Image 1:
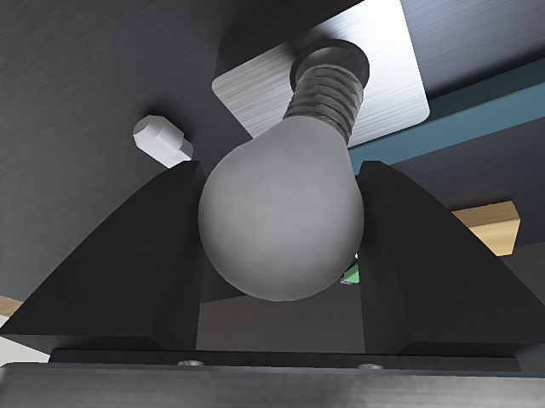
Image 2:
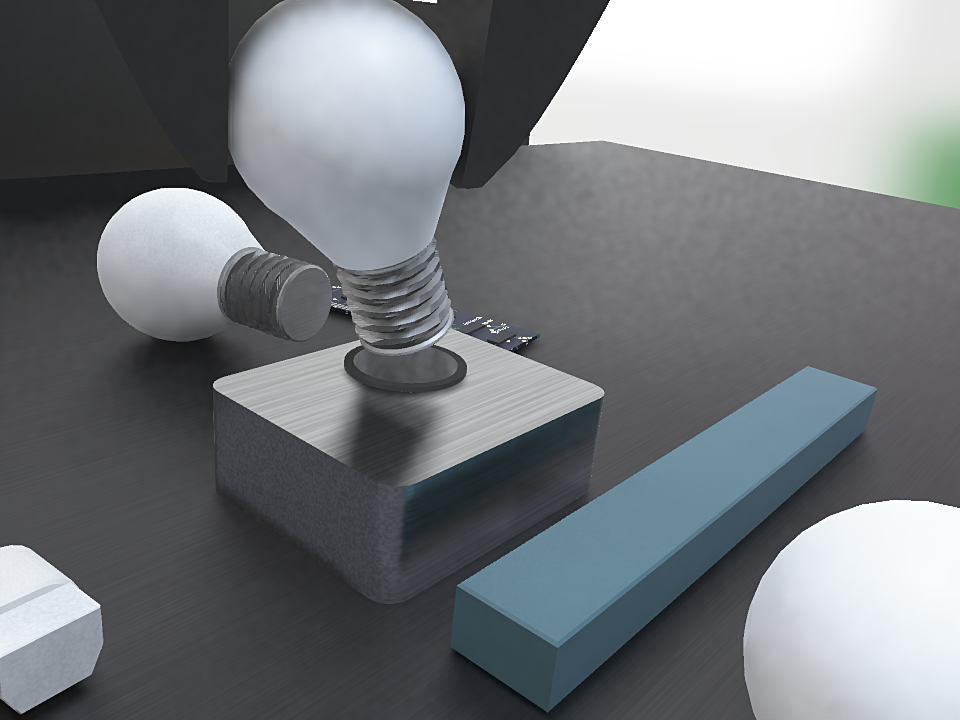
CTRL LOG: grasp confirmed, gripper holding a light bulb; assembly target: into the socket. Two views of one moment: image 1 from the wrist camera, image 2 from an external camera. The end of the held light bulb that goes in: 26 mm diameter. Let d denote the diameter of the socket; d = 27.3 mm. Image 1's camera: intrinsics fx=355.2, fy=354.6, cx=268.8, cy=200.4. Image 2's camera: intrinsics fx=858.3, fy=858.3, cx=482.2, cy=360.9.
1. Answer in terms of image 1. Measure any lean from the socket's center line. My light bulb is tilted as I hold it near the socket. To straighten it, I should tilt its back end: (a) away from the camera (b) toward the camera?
b
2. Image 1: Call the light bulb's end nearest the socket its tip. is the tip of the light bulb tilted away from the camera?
no
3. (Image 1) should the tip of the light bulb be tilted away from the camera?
yes
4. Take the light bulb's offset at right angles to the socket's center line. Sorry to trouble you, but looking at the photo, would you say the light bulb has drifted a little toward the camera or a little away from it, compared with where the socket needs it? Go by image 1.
toward
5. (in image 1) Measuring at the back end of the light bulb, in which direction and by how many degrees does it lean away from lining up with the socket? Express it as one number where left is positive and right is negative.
+21.3°
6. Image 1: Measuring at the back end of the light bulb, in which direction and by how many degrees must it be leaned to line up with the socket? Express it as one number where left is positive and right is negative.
-21.3°
